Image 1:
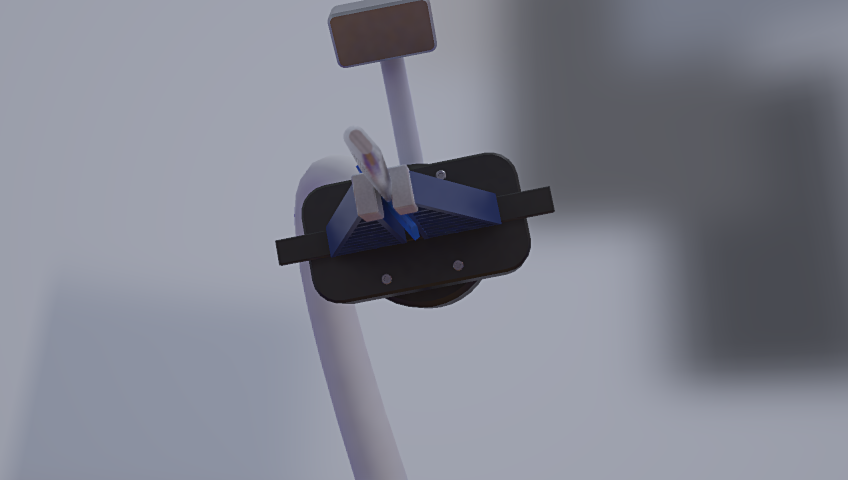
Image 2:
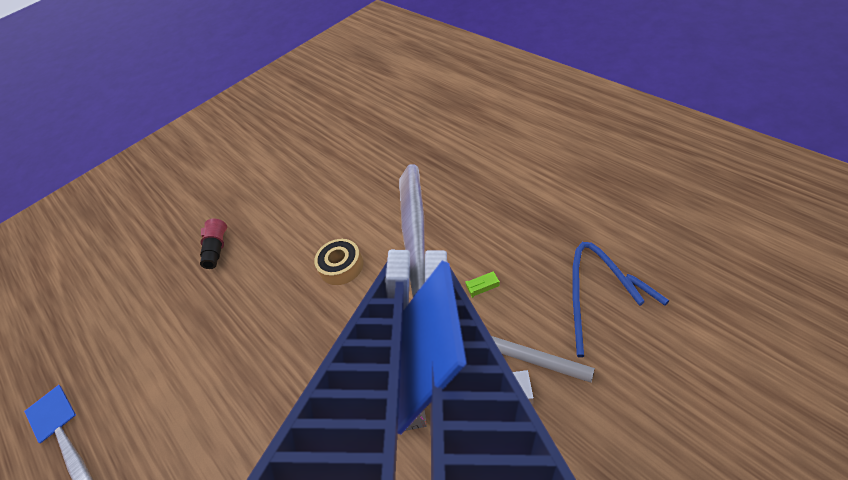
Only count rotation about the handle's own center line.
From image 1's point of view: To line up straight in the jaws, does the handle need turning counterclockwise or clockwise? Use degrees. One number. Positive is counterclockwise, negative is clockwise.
-30
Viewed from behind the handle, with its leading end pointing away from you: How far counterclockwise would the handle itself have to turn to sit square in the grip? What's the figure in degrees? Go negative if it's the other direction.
30
